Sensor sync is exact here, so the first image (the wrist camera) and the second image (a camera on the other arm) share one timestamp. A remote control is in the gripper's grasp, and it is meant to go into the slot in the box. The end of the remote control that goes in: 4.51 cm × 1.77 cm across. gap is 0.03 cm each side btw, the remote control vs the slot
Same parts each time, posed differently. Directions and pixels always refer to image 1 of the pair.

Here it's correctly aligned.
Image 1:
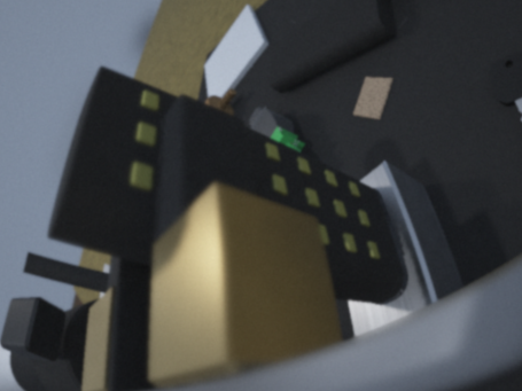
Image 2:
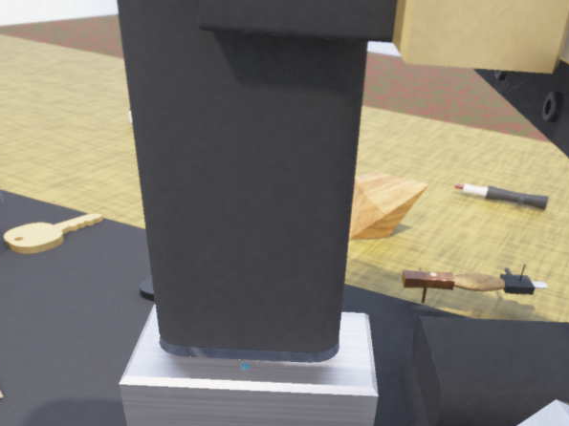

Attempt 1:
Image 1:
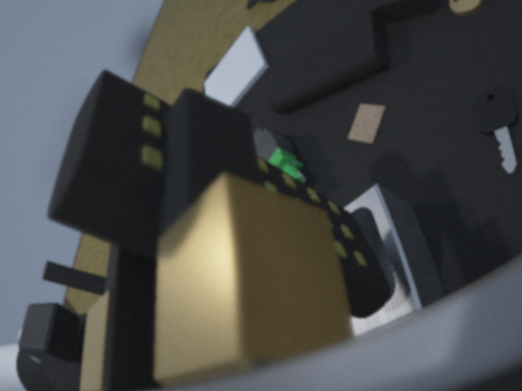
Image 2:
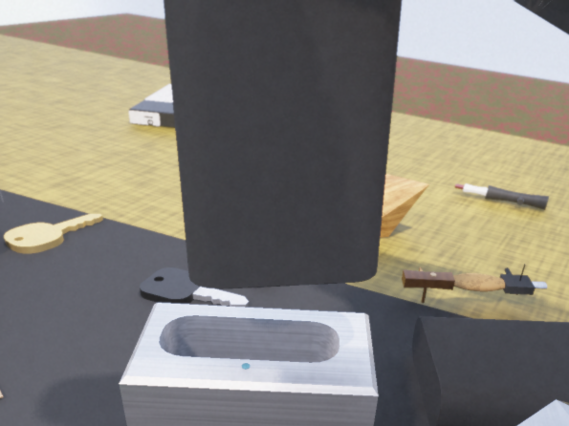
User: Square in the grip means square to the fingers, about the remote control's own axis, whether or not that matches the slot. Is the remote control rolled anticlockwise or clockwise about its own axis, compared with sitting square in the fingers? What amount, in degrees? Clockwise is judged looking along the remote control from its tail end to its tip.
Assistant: 12.2 degrees anticlockwise
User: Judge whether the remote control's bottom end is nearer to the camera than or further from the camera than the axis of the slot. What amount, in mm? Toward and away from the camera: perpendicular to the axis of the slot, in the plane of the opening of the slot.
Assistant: 7.6 mm nearer
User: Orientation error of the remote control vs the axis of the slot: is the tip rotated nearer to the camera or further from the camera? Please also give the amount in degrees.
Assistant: 2.3 degrees further
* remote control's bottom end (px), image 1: (352, 261)
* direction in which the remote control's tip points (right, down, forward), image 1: [0.81, 0.40, 0.43]

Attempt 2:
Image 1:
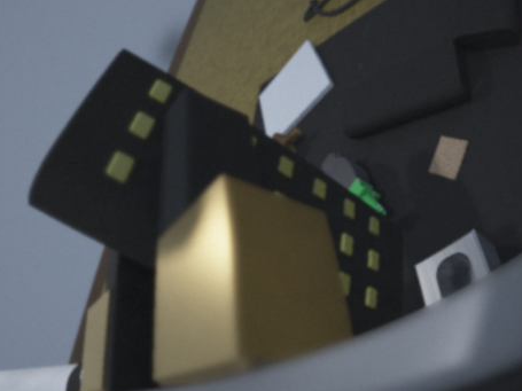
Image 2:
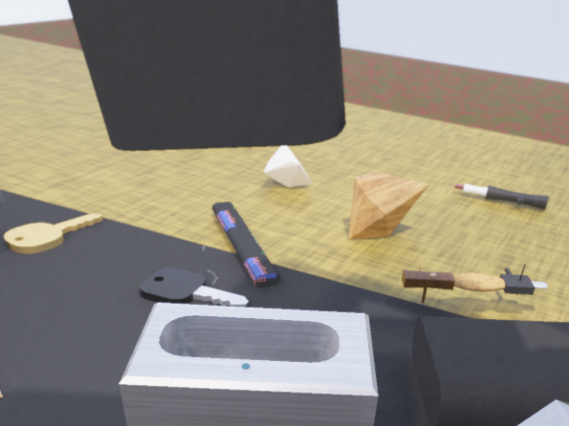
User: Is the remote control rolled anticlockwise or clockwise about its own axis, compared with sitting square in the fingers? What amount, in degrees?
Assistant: 11.4 degrees clockwise
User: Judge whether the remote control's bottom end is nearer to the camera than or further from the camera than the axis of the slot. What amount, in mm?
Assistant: 8.5 mm further
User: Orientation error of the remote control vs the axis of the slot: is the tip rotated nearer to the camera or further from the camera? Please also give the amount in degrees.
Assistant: 5.6 degrees nearer
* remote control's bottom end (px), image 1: (381, 285)
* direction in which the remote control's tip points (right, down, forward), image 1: [0.85, 0.48, 0.22]

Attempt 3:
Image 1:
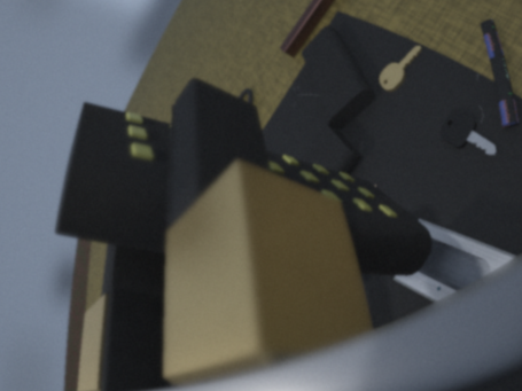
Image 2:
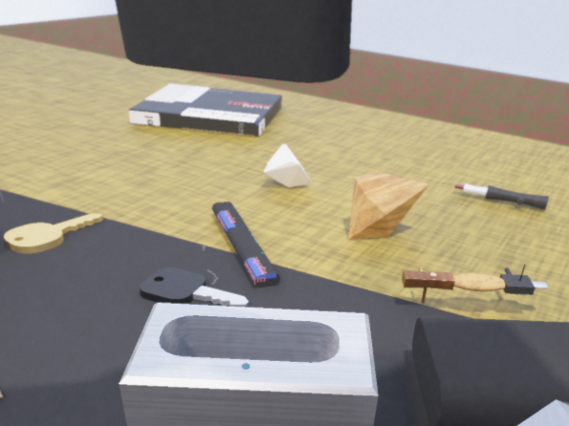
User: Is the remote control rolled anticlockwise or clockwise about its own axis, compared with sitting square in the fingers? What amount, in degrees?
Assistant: 26.6 degrees anticlockwise
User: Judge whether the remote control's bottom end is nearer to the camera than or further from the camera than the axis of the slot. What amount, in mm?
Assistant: 2.4 mm further
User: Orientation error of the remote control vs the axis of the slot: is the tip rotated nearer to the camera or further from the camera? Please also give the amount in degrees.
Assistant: 2.9 degrees nearer
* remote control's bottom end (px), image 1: (384, 224)
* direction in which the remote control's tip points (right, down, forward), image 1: [0.92, 0.21, 0.33]
